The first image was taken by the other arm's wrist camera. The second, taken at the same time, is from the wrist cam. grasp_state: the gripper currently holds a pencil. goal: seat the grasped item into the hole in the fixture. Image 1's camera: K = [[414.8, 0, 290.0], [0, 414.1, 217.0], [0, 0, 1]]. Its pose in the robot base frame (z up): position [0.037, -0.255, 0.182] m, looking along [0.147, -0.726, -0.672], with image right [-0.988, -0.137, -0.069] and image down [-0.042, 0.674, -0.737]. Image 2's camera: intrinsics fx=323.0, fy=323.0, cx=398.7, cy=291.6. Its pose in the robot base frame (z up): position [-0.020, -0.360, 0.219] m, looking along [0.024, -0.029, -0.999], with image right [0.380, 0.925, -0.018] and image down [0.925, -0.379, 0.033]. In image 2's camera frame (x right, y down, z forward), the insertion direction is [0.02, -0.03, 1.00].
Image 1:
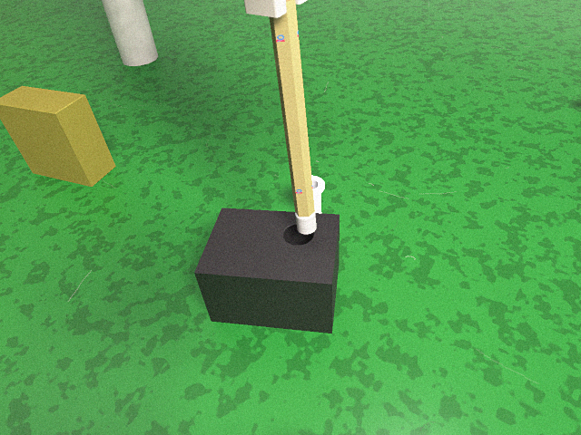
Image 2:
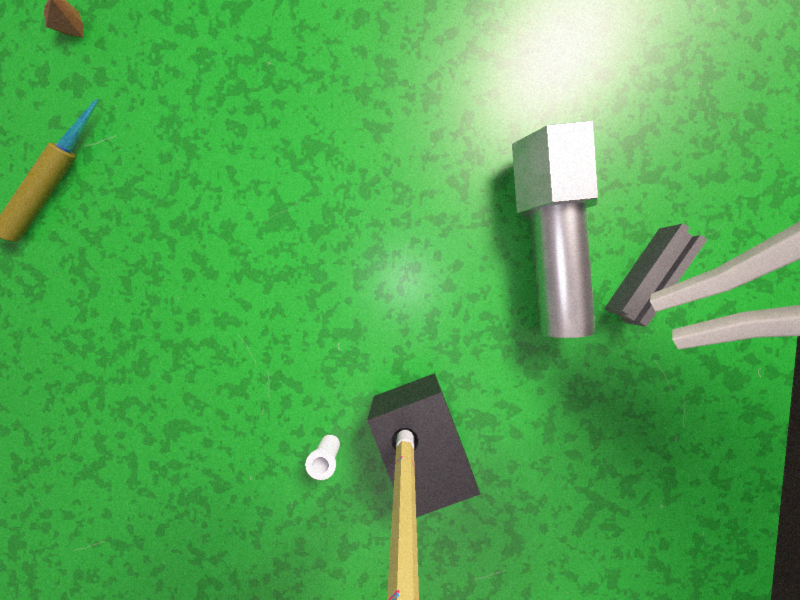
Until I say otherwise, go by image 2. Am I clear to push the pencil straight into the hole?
No. Swing the pencil's back end 3° closer to the camera, pivoting on its leading end. Shift the pencil 5.0 mm farther from the camera. Then push it straight in.
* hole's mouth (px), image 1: (298, 233)
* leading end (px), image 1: (306, 229)
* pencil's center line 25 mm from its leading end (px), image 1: (302, 185)
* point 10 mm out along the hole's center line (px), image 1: (297, 218)
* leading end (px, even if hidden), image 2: (405, 437)
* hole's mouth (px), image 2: (405, 441)
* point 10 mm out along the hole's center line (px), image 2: (405, 450)
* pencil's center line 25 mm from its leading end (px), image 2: (404, 465)
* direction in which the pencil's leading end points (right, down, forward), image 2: [0.03, -0.08, 1.00]
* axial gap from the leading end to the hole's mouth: 5.3 mm
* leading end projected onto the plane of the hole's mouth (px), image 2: (405, 432)
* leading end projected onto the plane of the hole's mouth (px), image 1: (307, 237)

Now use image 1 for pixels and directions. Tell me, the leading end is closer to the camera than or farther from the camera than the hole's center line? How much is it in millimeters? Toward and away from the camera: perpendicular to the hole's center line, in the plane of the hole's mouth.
2.7 mm closer

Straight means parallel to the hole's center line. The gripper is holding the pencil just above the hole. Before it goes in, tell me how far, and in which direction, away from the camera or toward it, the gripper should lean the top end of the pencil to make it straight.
2 degrees, toward the camera

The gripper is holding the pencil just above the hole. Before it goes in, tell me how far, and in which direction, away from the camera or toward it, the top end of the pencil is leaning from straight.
2 degrees, away from the camera
